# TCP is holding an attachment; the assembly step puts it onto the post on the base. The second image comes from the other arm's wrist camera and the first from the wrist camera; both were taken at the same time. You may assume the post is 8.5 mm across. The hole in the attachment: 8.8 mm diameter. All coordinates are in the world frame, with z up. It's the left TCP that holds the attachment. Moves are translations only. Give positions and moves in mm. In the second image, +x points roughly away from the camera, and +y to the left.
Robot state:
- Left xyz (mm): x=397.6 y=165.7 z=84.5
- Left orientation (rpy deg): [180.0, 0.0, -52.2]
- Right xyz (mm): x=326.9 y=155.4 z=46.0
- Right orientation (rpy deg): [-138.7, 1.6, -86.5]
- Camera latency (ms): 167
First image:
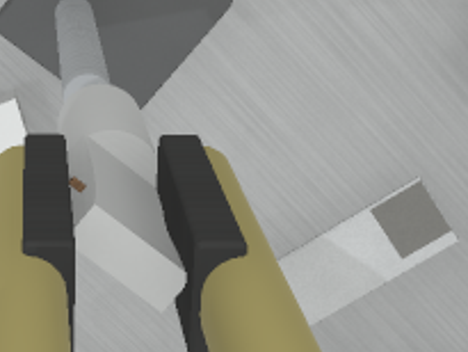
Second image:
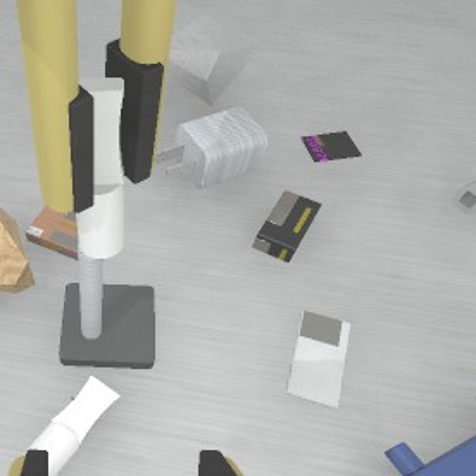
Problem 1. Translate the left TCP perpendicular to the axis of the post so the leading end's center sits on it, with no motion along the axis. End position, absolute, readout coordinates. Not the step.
x=399.3 y=169.4 z=84.5
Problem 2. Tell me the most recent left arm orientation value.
[180.0, 0.0, -52.2]
